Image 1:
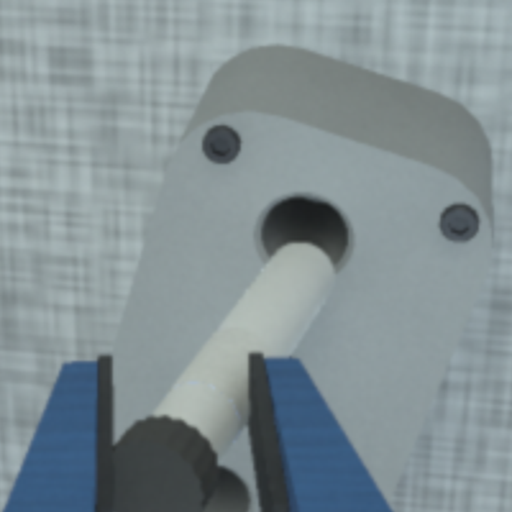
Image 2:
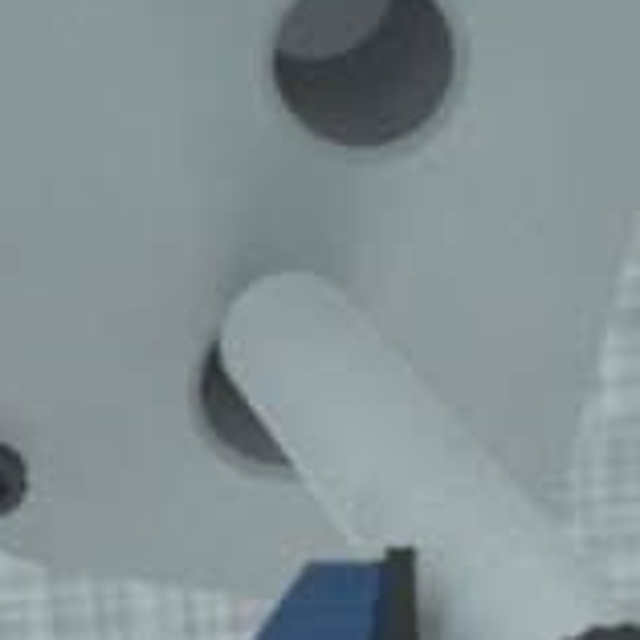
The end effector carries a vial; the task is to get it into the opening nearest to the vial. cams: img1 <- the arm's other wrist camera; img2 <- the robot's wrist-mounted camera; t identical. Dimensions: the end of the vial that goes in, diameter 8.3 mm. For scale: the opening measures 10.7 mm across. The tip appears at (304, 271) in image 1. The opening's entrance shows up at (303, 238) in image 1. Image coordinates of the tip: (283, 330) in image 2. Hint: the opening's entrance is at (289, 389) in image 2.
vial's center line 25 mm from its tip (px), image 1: (243, 358)
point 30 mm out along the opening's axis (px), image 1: (273, 357)
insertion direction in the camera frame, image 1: [0.21, -0.43, 0.88]
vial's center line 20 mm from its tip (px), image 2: (390, 463)
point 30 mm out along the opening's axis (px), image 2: (363, 601)
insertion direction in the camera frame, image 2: [-0.21, -0.36, 0.91]
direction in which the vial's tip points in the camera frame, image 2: [-0.37, -0.38, 0.85]
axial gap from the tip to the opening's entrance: 0.8 mm
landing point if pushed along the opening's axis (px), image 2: (281, 326)
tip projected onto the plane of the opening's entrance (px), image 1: (304, 268)
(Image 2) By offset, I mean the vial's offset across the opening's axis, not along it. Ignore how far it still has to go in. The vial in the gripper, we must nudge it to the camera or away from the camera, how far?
Away from the camera, 4.0 mm.
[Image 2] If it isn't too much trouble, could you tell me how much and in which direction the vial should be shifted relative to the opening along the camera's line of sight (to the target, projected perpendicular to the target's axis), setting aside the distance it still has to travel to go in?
4.0 mm away from the camera
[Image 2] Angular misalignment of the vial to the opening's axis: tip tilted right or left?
left
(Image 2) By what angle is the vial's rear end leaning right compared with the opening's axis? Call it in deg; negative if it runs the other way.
8
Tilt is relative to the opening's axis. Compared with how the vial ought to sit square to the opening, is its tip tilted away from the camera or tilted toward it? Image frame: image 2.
Toward it
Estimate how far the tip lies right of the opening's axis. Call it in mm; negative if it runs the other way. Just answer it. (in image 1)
1.0
